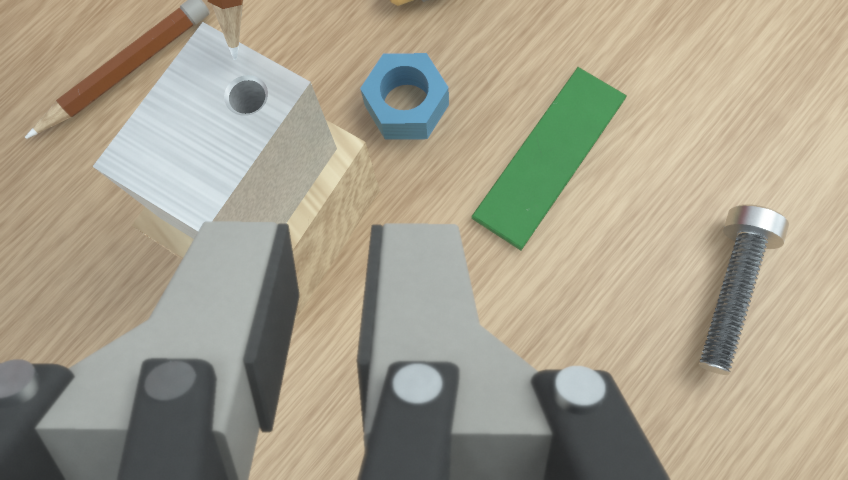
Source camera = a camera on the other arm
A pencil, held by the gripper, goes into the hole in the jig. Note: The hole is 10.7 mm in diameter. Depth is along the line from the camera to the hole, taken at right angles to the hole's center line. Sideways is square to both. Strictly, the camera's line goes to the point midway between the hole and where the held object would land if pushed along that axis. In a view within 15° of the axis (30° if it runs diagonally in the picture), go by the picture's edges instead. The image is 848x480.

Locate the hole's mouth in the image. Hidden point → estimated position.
(246, 95)
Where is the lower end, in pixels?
(235, 58)
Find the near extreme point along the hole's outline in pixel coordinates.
(254, 109)
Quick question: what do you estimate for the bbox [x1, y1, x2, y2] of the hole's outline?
[227, 78, 264, 112]
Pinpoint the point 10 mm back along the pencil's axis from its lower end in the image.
(231, 29)
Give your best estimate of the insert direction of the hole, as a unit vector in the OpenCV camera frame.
[0.03, 0.26, 0.96]
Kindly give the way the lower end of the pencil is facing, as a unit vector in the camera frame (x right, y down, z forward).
[-0.09, 0.60, 0.79]
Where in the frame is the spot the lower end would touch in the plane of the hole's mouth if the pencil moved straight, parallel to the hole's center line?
(239, 66)
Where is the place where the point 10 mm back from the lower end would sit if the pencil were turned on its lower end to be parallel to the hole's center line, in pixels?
(224, 40)
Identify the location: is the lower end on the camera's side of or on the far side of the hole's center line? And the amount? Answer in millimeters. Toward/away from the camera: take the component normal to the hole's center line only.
9 mm to the far side
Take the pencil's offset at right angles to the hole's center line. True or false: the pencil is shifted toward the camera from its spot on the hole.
False
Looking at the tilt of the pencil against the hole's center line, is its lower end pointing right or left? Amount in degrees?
17° left
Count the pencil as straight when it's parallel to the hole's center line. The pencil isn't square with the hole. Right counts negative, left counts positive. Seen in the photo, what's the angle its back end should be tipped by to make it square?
17°
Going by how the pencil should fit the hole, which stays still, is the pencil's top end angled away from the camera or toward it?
The top end is angled 16 degrees away from the camera.
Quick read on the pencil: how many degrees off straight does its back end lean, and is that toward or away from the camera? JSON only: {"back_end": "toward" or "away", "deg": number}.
{"back_end": "away", "deg": 16}
